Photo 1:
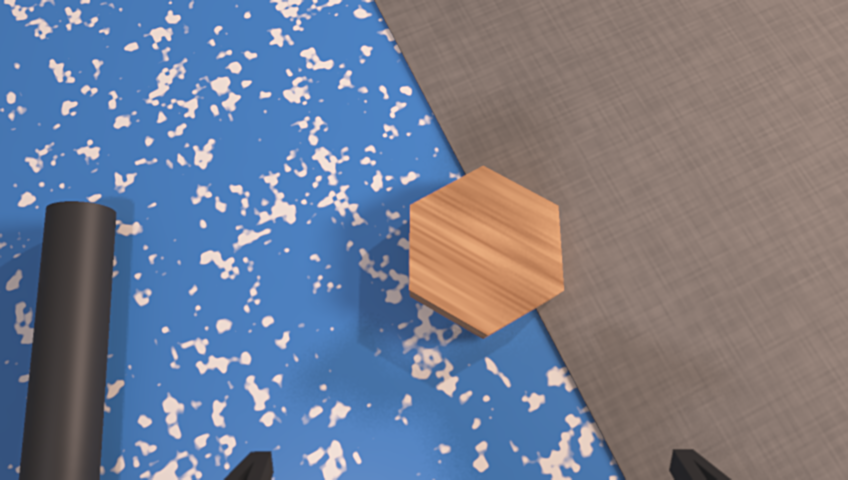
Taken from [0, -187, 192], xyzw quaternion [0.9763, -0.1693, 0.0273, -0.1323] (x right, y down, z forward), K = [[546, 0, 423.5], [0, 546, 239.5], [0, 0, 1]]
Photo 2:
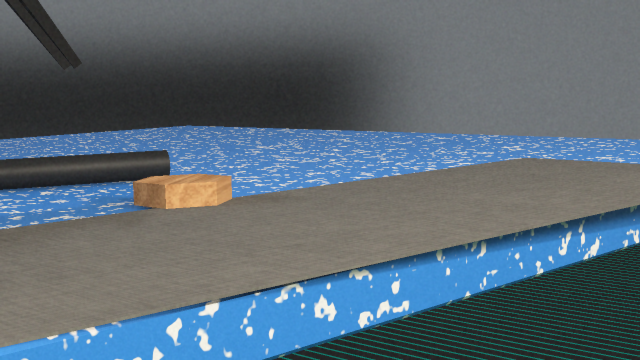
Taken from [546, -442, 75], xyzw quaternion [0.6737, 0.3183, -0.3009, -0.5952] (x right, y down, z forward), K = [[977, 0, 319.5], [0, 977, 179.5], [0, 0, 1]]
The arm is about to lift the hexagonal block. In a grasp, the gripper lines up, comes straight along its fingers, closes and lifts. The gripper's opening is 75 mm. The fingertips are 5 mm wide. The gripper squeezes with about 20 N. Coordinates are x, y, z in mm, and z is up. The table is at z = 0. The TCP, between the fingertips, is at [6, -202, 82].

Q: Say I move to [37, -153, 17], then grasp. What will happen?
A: The fingers miss it, and close on air.

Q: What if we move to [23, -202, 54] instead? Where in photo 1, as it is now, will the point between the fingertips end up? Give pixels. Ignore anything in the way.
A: [527, 420]

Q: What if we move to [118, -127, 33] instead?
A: [696, 89]

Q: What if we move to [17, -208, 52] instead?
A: [512, 453]
